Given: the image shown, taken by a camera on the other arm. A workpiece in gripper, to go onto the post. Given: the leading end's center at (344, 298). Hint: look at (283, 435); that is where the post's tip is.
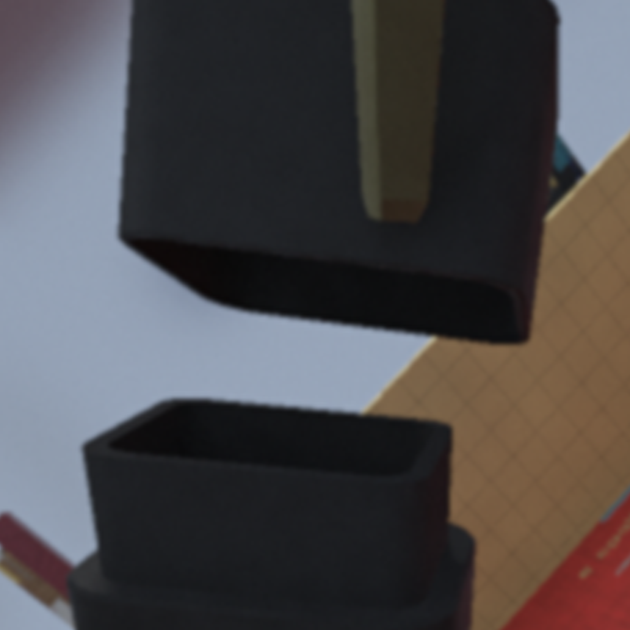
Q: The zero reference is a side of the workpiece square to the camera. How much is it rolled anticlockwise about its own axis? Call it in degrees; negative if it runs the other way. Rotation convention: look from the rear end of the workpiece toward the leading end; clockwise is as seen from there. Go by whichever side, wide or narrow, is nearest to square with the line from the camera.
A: -14

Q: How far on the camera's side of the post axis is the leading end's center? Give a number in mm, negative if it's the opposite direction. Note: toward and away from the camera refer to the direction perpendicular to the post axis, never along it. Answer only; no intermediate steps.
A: -0.6

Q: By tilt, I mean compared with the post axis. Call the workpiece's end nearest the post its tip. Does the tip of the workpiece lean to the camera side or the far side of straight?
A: It leans to the camera side, by 19°.

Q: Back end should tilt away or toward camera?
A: toward

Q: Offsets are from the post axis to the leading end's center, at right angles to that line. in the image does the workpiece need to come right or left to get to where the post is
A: left

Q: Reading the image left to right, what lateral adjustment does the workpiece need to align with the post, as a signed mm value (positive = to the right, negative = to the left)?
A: -7.5 mm

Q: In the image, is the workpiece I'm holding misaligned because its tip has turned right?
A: No

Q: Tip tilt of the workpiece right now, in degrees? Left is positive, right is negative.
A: +7°

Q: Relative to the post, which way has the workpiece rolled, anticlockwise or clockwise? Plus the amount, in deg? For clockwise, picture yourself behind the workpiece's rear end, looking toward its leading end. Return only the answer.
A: 1° clockwise

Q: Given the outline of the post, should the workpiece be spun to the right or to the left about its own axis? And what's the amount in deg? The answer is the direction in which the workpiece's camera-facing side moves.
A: 1° right

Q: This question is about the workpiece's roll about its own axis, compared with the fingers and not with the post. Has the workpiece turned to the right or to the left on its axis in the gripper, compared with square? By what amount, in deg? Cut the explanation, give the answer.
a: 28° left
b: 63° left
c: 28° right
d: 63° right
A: a

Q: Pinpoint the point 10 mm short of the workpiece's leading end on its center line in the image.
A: (354, 204)

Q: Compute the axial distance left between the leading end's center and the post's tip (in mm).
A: 15.6

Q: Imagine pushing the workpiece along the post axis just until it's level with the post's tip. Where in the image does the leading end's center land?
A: (346, 435)

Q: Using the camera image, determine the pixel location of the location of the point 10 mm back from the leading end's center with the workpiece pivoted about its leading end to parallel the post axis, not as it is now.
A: (343, 198)
